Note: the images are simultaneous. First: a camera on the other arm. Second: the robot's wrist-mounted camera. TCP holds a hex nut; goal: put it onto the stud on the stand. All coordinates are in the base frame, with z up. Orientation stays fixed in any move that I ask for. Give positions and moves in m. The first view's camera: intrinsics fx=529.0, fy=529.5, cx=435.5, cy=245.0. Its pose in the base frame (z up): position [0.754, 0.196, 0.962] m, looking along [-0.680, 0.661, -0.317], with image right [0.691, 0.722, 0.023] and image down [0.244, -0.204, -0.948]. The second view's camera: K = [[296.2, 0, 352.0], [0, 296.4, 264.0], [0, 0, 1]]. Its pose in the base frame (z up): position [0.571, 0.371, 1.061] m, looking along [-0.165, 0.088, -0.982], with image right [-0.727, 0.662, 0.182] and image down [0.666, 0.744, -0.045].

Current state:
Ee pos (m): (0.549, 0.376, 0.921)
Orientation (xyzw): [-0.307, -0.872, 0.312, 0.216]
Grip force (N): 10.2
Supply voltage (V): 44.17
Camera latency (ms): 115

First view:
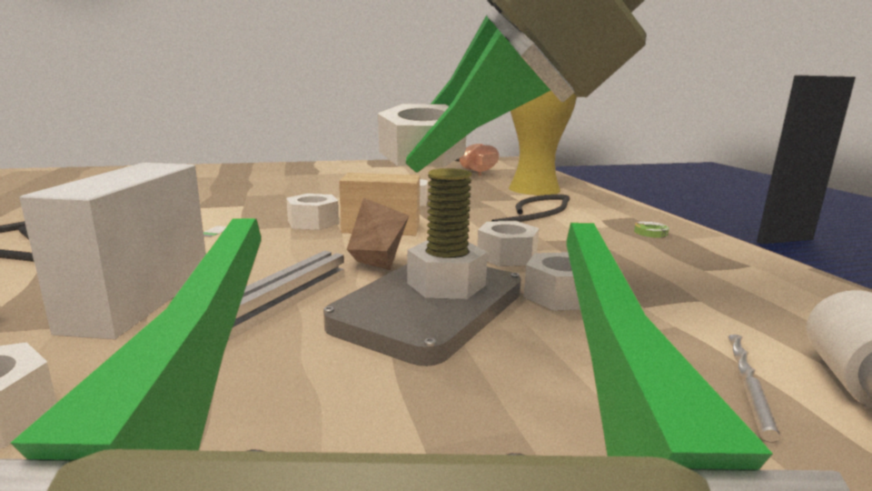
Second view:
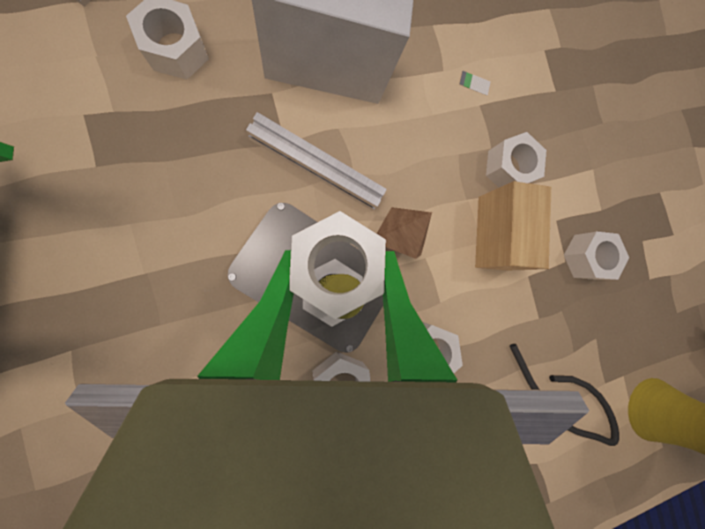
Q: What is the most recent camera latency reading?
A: 115 ms
